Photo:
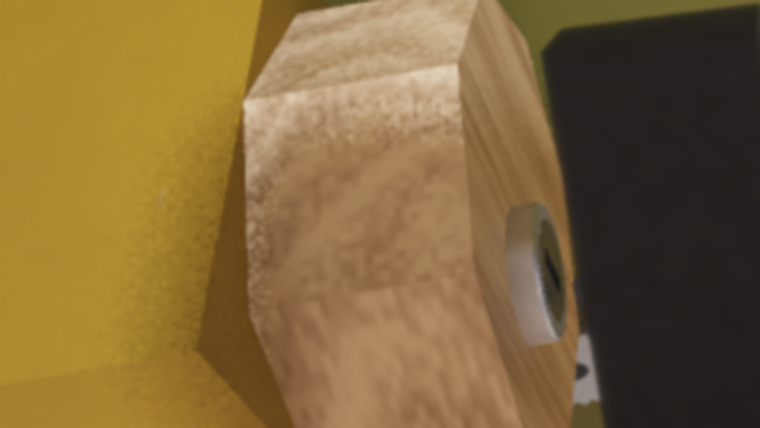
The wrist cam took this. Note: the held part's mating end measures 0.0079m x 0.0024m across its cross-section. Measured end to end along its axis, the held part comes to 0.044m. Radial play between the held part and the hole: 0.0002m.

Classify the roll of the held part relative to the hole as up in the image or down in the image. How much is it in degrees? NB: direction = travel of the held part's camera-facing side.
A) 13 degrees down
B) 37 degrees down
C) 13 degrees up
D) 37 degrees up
D

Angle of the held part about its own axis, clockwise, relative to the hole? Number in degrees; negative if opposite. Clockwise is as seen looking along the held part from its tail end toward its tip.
37

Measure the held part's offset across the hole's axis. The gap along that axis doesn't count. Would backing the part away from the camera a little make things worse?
Yes

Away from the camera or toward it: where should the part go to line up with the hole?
Toward it

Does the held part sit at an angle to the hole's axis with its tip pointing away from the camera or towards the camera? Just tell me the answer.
towards
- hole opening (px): (551, 270)
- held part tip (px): (574, 289)
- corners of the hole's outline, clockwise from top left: (544, 245), (558, 277), (559, 295), (544, 262)
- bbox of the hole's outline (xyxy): [544, 245, 559, 295]
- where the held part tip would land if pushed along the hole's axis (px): (563, 291)
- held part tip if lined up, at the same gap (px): (563, 268)
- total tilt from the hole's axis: 4 degrees
